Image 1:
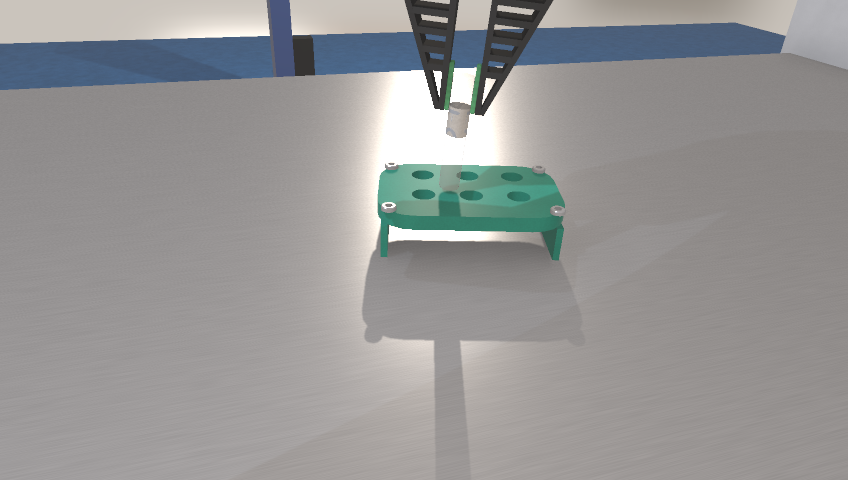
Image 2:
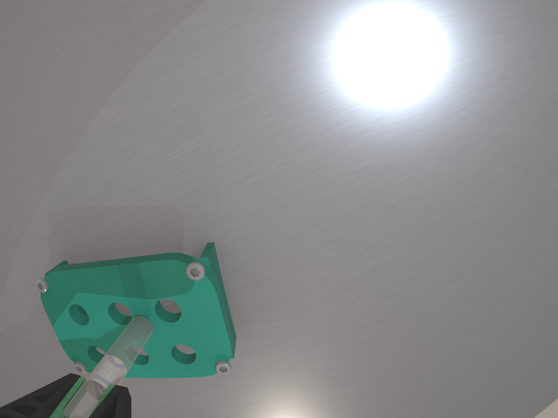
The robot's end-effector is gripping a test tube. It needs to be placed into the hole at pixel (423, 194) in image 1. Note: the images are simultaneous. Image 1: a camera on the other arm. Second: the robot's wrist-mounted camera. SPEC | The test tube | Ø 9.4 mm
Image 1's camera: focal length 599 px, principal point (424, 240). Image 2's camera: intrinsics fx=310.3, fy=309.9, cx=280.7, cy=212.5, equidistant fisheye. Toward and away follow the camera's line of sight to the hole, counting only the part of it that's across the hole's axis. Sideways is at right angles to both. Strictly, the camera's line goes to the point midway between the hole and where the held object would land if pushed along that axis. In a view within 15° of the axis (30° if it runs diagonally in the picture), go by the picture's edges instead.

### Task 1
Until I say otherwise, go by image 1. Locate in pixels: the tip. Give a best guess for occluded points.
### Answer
(448, 186)

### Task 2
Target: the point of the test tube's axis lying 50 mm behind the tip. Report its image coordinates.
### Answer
(463, 80)

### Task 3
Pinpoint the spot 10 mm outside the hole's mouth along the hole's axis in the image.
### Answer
(424, 174)

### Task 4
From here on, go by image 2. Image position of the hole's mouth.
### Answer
(167, 310)

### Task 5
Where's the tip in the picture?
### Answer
(143, 324)

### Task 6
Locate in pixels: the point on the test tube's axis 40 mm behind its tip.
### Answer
(95, 393)

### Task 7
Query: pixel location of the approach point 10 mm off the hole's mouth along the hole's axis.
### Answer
(160, 325)

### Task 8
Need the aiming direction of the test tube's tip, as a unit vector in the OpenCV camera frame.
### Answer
[0.02, -0.24, 0.97]

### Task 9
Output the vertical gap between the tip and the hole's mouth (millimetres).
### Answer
2 mm

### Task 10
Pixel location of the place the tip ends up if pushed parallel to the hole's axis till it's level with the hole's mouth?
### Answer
(144, 322)

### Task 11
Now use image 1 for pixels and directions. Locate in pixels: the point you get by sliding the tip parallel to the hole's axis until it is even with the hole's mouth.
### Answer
(448, 190)

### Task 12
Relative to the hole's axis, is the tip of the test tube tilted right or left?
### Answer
left

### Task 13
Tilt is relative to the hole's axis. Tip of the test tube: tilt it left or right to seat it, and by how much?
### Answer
Right by 4°

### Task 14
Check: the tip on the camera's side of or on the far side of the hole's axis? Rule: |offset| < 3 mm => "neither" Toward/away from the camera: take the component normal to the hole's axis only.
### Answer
far side

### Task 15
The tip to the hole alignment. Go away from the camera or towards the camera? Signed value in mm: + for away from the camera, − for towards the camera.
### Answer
-5

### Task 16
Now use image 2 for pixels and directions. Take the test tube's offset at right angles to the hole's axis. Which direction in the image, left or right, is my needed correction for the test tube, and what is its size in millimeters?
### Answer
Right, 6 mm

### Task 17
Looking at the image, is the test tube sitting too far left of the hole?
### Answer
Yes
